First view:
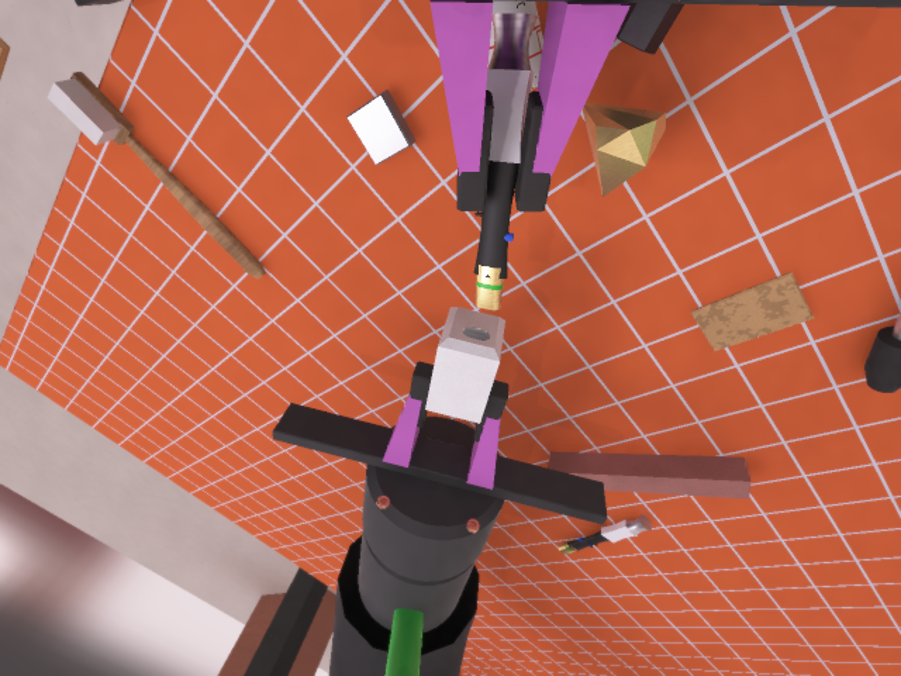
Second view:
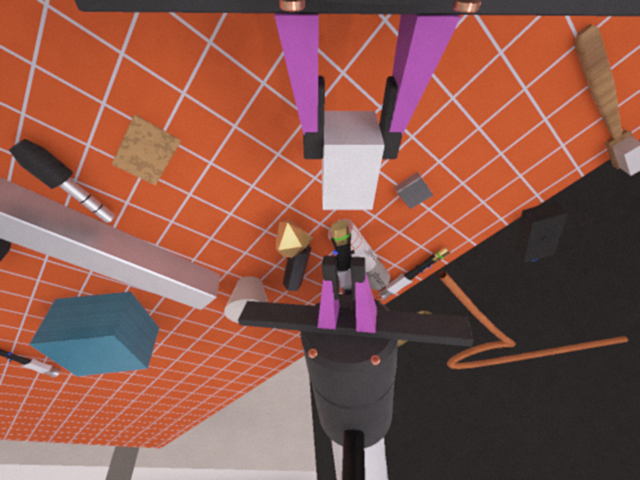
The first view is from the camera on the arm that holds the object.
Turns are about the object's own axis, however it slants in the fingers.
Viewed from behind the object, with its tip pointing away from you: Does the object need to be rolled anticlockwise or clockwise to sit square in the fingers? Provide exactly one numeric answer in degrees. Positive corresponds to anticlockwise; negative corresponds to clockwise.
23
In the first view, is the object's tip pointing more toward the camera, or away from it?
away
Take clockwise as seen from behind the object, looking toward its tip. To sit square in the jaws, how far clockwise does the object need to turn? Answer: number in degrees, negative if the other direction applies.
-23
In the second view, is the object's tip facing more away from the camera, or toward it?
toward
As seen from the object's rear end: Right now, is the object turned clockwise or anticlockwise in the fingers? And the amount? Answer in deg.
clockwise, 23°
